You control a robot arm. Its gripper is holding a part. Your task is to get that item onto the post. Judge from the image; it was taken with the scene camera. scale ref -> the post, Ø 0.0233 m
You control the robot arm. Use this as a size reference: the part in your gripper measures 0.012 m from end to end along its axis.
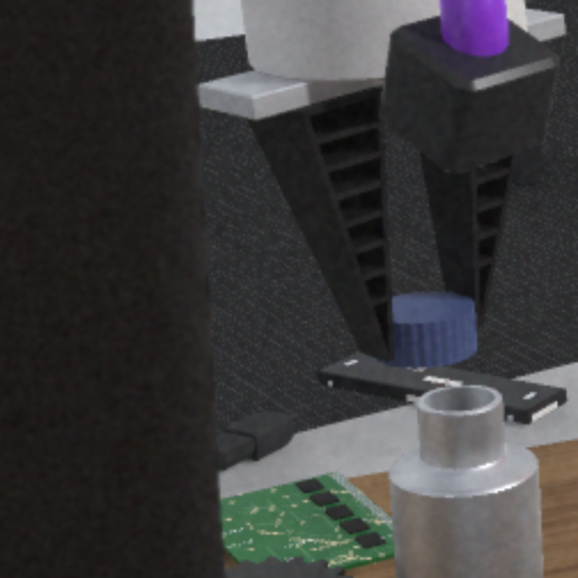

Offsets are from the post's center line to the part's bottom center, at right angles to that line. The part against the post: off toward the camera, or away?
toward the camera
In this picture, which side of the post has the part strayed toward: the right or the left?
It has strayed toward the left.
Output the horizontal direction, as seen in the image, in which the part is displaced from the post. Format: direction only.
left
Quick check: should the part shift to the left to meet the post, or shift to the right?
It should shift to the right.
